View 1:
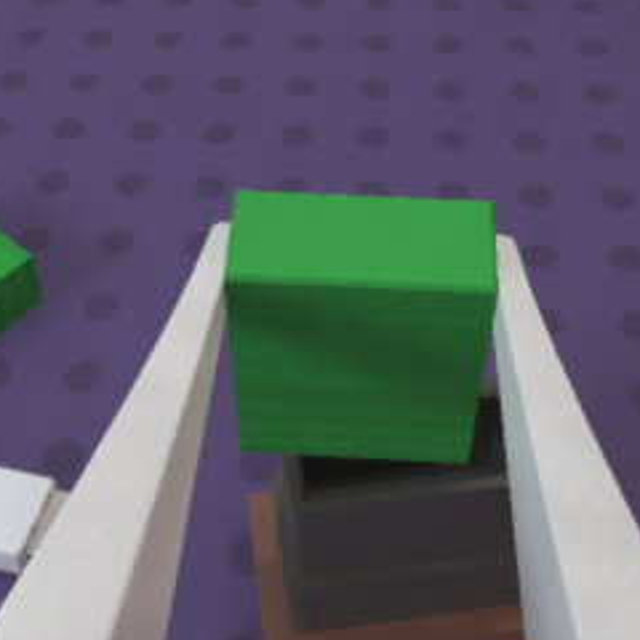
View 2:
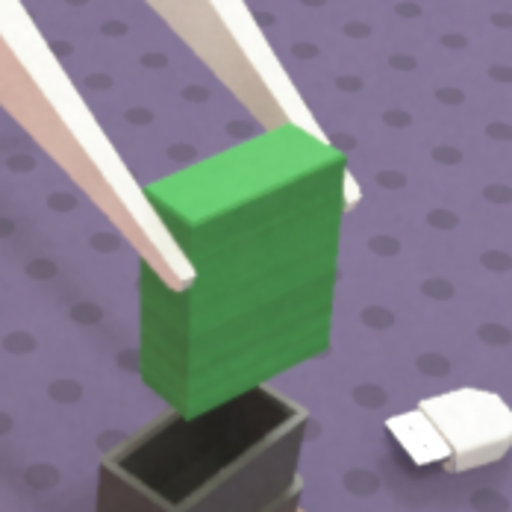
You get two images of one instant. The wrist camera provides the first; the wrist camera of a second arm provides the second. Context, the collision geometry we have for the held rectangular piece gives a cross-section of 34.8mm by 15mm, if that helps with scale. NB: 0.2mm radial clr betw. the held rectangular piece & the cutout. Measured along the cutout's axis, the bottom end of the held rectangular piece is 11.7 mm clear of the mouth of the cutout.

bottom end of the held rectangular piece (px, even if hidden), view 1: [354, 416]
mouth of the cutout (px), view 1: [407, 442]
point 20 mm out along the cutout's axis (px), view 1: [410, 366]
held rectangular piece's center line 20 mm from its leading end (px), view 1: [357, 346]
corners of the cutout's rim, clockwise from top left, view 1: [295, 417], [499, 391], [523, 468], [307, 496]
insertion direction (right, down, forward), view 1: [0.03, 0.74, 0.68]
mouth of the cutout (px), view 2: [205, 436]
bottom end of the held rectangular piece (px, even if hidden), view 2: [234, 367]
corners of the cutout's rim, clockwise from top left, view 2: [116, 460], [233, 374], [291, 412], [175, 502]
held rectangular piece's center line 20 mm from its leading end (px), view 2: [238, 285]
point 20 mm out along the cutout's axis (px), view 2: [216, 363]
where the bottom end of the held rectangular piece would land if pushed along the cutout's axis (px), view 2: [227, 408]
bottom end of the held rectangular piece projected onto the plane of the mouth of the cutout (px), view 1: [354, 458]

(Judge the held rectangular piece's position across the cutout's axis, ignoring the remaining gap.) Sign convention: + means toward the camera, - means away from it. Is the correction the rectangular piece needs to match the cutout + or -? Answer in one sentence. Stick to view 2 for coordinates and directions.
The correction is +.

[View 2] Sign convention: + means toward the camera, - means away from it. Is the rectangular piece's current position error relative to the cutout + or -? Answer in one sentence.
The error is -.

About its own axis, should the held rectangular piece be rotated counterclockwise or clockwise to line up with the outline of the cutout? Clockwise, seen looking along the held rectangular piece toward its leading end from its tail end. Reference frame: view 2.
counterclockwise

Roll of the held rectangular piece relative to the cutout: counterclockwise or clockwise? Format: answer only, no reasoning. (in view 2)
clockwise

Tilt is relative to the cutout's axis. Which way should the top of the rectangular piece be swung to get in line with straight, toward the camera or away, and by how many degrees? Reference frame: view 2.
Toward the camera, 3°

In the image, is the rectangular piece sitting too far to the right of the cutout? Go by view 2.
Yes

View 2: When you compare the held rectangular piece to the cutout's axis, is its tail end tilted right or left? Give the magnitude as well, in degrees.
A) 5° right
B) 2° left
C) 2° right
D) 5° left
D

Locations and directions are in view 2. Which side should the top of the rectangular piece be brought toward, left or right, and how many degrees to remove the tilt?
Right, 5°

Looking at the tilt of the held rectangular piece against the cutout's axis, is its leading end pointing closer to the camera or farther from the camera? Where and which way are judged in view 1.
farther

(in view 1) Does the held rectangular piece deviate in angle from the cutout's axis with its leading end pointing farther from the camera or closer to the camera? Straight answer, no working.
farther

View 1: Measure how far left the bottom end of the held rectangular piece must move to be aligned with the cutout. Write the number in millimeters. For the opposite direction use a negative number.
-8.5

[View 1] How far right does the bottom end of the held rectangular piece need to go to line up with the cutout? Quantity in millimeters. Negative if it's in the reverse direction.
8.5
